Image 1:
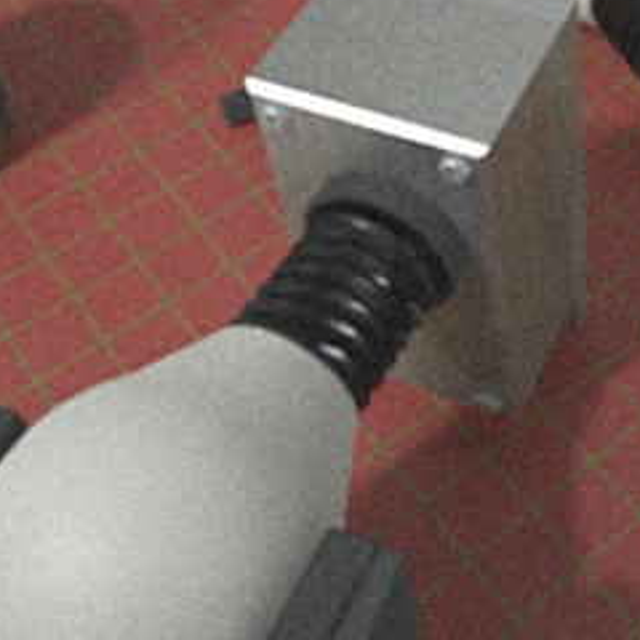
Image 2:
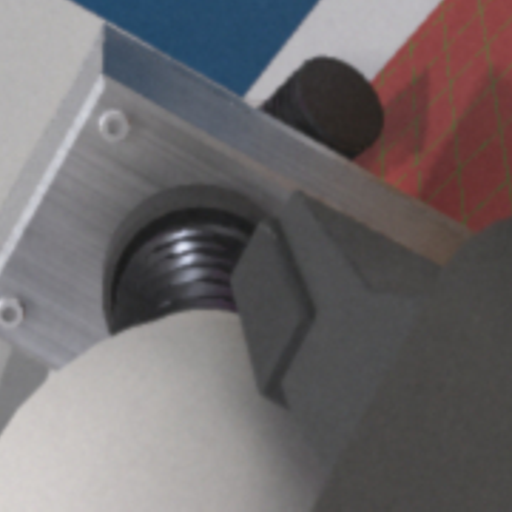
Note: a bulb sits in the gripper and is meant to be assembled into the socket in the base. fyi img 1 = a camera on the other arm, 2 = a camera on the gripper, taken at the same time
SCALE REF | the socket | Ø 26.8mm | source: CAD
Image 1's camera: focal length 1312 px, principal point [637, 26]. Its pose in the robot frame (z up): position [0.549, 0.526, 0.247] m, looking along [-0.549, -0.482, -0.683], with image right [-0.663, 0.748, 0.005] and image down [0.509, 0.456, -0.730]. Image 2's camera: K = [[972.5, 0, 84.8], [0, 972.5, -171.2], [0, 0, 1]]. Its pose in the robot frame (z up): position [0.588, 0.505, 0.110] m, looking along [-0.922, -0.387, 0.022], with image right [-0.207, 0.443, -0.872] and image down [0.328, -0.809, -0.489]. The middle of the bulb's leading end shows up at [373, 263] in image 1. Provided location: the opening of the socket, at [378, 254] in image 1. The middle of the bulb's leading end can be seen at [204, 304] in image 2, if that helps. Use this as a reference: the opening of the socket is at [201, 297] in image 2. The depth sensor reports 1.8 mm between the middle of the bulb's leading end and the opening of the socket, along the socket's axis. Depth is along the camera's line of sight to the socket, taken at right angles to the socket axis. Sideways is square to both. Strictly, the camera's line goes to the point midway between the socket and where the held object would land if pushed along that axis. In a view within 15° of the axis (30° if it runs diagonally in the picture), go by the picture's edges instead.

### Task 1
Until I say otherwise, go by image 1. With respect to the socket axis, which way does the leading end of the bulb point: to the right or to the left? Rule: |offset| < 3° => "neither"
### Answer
Right
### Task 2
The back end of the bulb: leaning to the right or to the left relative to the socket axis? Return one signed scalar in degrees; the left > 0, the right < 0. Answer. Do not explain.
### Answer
+4
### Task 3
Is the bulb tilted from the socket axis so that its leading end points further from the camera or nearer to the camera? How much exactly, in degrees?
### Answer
1° further
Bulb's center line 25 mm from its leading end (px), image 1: [289, 378]
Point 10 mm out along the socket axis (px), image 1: [349, 299]
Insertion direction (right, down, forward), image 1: [0.34, -0.64, 0.69]
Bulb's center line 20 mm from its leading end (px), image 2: [208, 386]
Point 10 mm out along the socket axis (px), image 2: [207, 332]
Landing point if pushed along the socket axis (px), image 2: [202, 298]
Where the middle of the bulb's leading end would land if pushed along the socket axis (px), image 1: [378, 255]
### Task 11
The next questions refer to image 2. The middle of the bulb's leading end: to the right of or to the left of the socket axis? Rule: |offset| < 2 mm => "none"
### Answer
none
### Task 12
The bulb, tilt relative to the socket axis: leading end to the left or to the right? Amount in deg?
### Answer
4° right
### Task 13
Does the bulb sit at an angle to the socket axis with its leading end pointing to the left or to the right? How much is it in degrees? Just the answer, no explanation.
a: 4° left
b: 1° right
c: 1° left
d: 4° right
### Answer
d
